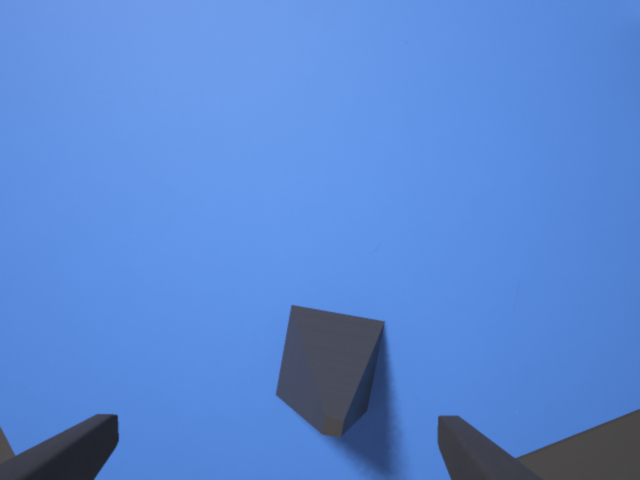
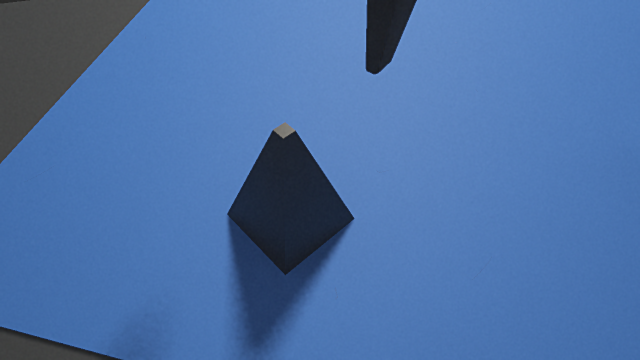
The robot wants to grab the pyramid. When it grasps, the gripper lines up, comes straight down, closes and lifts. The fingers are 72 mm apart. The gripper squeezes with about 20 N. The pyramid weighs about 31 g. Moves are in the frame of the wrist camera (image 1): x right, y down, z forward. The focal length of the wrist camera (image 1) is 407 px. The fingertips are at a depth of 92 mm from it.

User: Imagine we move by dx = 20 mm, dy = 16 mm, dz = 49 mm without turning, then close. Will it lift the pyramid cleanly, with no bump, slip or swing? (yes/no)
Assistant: yes

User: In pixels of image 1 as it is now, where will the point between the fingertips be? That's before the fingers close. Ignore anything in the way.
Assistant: (349, 408)

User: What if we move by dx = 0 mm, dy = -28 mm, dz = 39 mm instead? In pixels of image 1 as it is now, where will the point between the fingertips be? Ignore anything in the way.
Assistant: (290, 285)

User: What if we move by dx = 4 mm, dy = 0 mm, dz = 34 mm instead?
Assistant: (300, 377)

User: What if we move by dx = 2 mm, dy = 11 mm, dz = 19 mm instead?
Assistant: (293, 438)

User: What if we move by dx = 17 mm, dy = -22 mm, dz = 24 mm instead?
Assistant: (344, 313)

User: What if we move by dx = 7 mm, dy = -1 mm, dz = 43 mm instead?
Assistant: (313, 364)
